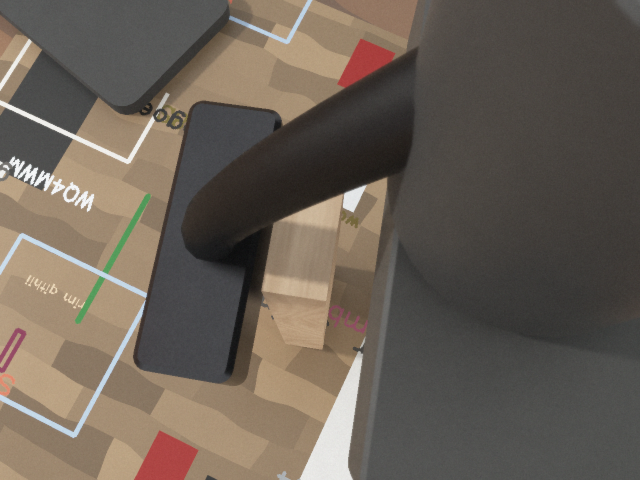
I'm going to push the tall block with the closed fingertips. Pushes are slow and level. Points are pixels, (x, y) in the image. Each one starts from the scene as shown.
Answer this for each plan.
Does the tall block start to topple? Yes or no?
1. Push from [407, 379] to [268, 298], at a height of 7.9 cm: Yes
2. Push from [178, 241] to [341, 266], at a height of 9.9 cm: Yes
